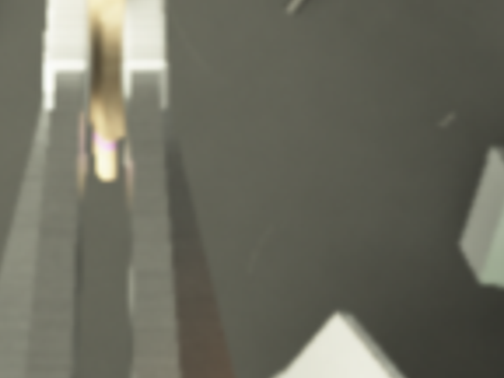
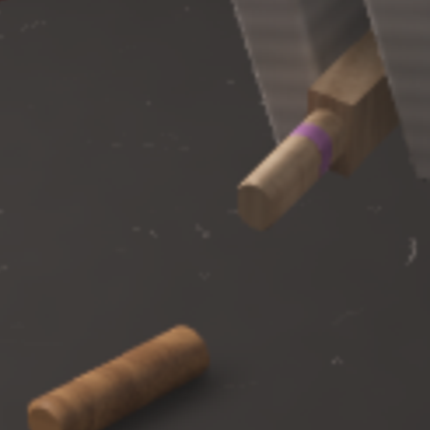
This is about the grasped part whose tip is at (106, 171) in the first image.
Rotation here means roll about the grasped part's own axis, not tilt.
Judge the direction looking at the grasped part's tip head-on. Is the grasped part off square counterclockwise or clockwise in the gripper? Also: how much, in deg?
20° clockwise

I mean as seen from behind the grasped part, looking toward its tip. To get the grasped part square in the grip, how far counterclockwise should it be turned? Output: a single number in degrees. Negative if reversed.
-20

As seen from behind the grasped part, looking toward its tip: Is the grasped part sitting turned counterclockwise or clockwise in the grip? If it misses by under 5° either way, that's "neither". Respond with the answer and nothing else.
counterclockwise
